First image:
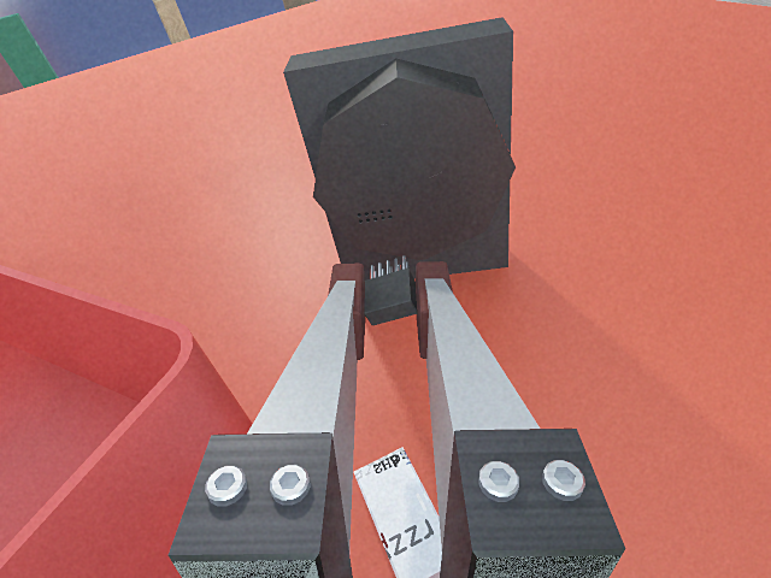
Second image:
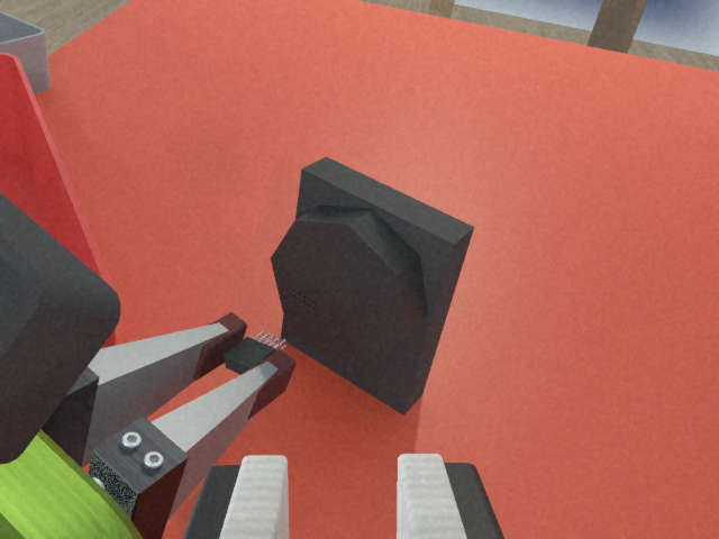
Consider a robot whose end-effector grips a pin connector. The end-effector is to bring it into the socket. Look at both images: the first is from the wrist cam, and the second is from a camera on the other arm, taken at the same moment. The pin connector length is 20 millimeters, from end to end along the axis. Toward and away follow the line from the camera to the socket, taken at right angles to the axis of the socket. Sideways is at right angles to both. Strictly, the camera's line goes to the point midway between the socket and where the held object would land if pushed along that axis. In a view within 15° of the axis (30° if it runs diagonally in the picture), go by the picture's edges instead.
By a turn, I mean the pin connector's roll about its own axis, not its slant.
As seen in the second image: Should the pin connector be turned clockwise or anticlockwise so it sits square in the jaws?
Clockwise
